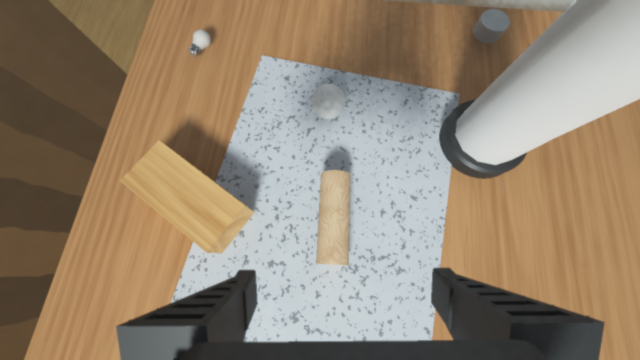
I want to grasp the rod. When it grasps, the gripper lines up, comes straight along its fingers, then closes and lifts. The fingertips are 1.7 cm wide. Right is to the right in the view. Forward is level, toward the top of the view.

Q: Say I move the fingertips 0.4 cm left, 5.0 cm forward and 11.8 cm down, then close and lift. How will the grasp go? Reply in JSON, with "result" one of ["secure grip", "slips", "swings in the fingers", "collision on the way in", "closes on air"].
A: {"result": "secure grip"}

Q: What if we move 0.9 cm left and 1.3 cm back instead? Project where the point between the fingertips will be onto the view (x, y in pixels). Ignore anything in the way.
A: [326, 314]

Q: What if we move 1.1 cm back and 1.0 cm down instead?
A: [343, 306]

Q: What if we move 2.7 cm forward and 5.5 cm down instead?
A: [337, 240]
